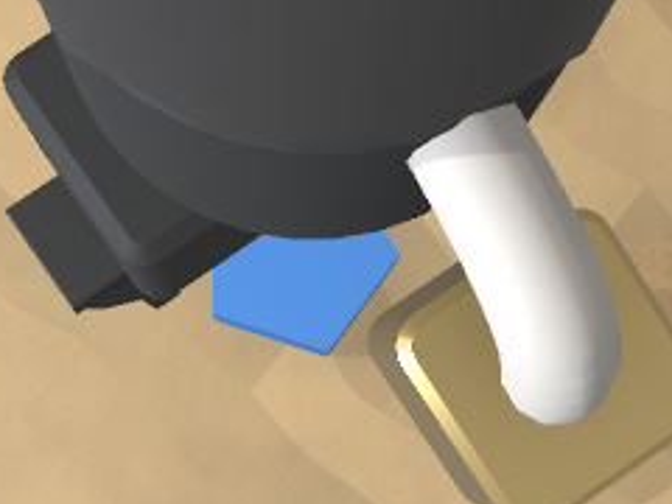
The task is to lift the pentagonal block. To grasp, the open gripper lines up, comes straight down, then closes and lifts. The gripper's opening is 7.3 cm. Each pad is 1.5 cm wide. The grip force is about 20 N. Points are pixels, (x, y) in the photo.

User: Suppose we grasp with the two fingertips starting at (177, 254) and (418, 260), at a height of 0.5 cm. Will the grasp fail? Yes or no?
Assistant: No
